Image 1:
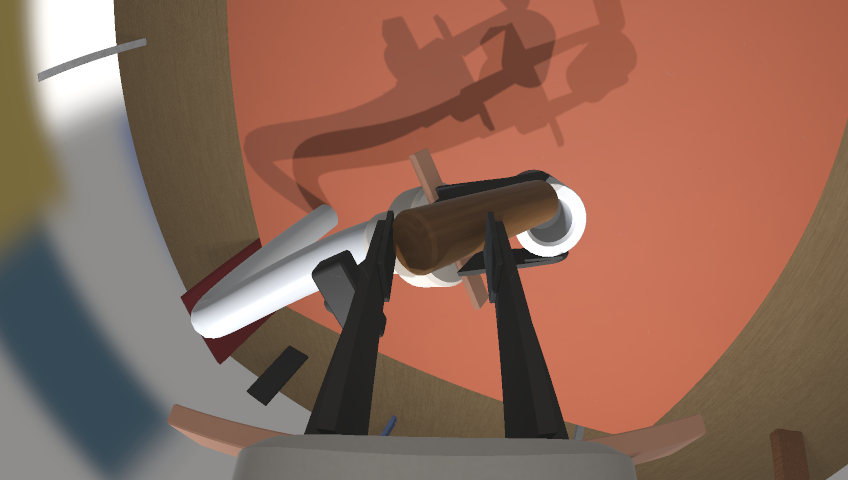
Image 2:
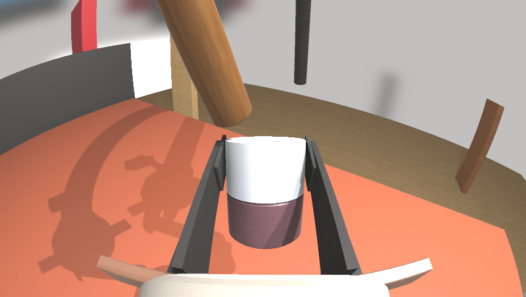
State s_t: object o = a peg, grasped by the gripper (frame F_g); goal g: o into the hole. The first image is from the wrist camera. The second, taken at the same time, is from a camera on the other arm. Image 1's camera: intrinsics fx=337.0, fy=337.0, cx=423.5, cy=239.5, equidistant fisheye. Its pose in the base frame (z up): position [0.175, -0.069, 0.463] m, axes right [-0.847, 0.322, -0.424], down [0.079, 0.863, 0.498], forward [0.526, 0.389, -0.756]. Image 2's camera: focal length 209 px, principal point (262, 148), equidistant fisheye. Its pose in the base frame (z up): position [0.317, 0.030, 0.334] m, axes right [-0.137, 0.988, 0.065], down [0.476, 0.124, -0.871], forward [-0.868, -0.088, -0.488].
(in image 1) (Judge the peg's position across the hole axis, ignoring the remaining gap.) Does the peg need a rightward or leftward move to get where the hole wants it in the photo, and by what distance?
Rightward, 11.3 mm
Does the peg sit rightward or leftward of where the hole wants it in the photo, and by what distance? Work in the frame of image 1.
Leftward, 11.3 mm
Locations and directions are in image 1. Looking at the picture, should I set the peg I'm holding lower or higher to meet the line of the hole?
lower
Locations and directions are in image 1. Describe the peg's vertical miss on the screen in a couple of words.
Too far up
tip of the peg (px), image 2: (232, 115)
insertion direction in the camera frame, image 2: [0.00, 0.99, 0.12]
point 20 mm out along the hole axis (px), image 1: (559, 232)
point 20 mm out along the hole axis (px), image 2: (265, 104)
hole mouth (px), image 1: (551, 221)
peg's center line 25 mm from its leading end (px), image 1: (517, 208)
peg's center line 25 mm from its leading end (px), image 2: (215, 76)
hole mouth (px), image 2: (265, 139)
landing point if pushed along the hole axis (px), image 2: (232, 139)
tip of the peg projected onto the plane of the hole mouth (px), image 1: (535, 195)
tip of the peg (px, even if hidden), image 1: (540, 200)
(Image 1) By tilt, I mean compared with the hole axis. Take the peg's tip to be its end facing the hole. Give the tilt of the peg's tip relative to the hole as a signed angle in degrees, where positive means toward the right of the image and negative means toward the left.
+39°
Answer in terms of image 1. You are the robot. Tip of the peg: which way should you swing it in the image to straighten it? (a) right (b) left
b
